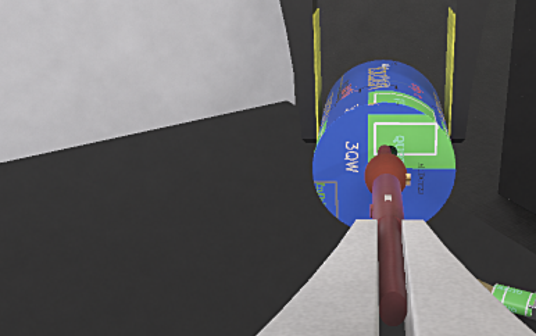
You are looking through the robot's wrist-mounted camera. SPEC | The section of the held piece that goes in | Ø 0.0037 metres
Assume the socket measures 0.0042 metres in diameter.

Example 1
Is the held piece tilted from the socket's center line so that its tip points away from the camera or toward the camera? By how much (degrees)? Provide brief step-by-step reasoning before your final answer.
If it were straight, the held piece would be seen about 21° from end-on
It's seen about 16° from end-on
Its rear end leans 21 - 16 = 5° toward the camera, so its tip points away from the camera
Answer: Away, 5°
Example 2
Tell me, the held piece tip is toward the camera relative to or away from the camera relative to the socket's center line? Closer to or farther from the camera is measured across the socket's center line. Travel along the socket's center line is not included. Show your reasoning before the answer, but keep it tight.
Tip at (384, 150), socket at (390, 152)
Gap along the axis ≈ 0.3 mm
Pushed straight in, it lands at (384, 150)
Its miss has a component of 2.1 px toward the camera
Scale that way ≈ 3.36 px/mm
Offset = 2.1 / 3.36 = 0.6 mm
Answer: Toward
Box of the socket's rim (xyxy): [382, 145, 397, 159]
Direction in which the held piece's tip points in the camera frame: [0.01, -0.34, 0.94]
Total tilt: 5°
